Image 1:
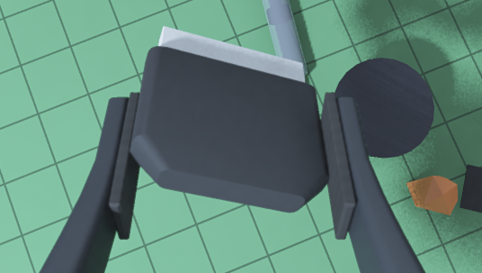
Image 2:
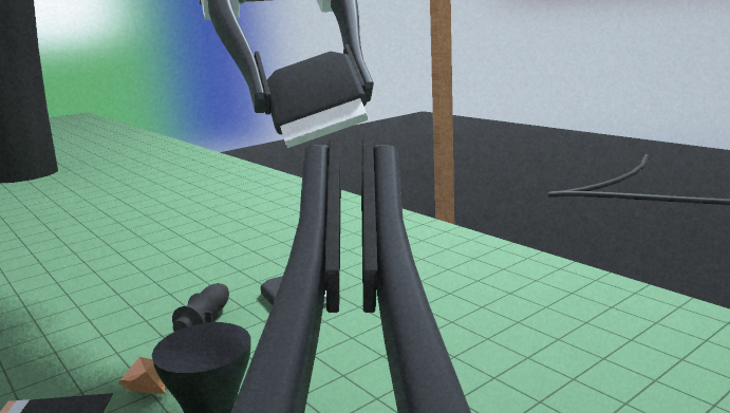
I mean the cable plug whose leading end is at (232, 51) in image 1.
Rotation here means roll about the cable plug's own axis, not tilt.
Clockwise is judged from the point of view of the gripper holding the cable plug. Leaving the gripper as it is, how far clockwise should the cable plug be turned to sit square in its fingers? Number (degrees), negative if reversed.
-18

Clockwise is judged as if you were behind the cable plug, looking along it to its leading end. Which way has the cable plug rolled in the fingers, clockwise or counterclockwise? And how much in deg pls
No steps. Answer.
clockwise, 18°

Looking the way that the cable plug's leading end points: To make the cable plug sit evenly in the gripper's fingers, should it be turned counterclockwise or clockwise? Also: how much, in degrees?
counterclockwise, 18°

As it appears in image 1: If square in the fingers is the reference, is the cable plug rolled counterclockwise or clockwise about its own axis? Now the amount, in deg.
clockwise, 18°
